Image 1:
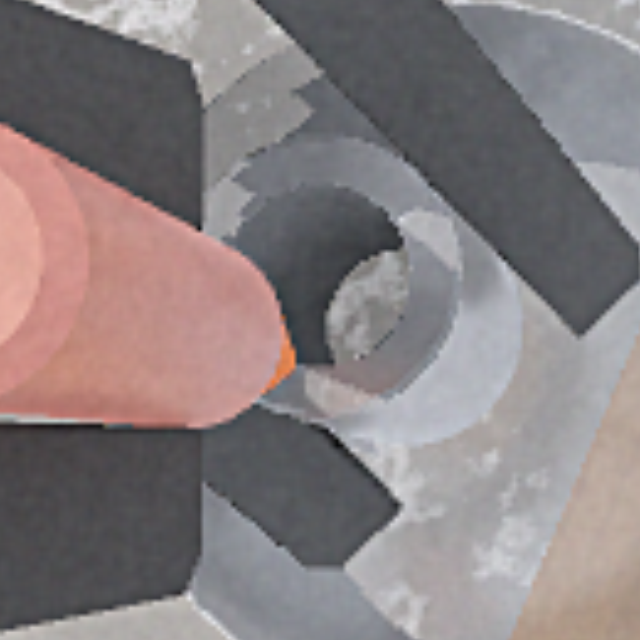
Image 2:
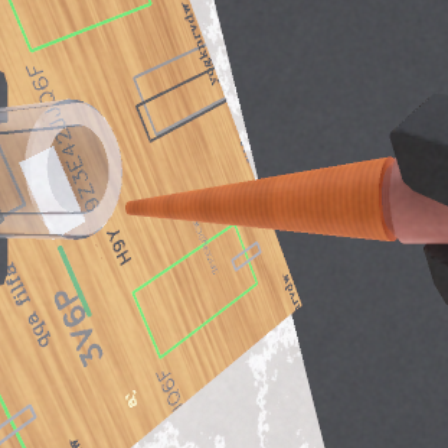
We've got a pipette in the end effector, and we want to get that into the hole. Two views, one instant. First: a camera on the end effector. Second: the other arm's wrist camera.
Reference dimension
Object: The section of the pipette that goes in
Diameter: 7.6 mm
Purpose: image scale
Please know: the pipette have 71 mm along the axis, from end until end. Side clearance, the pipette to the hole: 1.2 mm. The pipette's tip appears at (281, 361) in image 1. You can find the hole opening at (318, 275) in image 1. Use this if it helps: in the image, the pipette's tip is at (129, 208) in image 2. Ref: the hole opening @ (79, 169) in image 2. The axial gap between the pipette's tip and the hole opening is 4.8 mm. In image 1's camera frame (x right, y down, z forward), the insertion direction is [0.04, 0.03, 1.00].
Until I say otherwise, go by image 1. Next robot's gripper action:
Swing the pipette's tail end 4 degrees left and 2 degrees up in the image, pivoting on its leading end. Move the pipette 1.0 mm right and 5.1 mm up in the image. Then guide it straight in.
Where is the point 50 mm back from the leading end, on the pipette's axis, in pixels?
(88, 303)
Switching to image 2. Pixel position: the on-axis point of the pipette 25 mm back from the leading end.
(350, 200)
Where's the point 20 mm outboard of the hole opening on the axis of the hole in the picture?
(232, 161)
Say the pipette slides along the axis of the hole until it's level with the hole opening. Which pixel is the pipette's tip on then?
(97, 208)
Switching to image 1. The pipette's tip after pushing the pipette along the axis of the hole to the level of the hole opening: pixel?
(299, 368)
